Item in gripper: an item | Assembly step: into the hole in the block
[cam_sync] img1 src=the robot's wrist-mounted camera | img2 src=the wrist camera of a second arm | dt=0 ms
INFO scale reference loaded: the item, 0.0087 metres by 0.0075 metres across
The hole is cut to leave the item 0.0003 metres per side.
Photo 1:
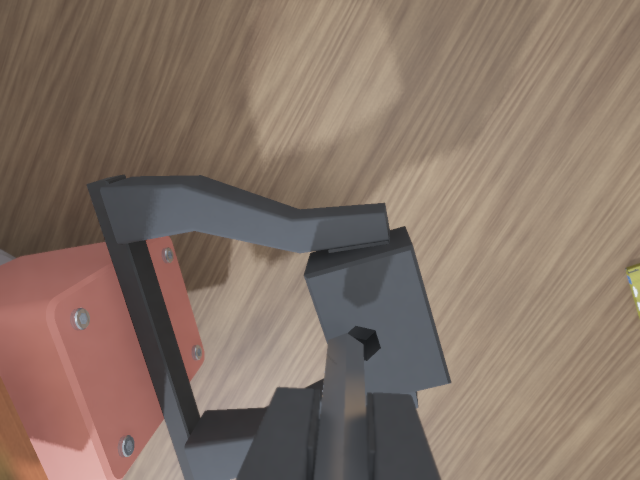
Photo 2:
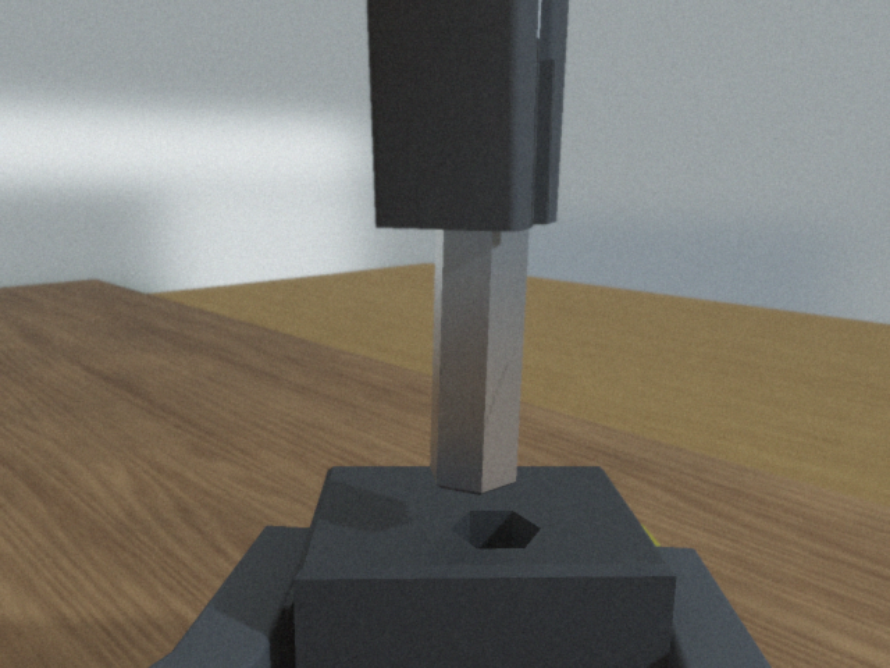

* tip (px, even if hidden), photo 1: (344, 349)
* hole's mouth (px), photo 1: (361, 343)
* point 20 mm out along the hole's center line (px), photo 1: (362, 393)
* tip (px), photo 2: (471, 478)
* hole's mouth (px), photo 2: (495, 528)
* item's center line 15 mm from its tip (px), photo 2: (477, 324)
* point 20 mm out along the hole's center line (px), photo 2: (502, 336)
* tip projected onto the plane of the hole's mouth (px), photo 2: (470, 543)
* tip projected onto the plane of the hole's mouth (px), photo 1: (345, 335)
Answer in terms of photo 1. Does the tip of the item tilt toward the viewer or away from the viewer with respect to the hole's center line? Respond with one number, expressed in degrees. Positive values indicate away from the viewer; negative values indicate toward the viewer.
-1
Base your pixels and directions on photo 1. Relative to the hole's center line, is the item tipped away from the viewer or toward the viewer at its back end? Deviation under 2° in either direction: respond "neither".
neither
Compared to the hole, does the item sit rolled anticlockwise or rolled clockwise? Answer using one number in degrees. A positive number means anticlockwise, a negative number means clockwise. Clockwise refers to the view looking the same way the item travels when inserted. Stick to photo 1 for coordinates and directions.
-23
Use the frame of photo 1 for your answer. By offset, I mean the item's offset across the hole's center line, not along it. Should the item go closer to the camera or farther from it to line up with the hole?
Farther
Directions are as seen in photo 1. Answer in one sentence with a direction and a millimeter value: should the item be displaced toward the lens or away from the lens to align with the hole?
It should be displaced 1.9 mm away from the lens.
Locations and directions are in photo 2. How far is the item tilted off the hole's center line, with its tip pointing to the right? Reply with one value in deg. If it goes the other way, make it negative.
-1
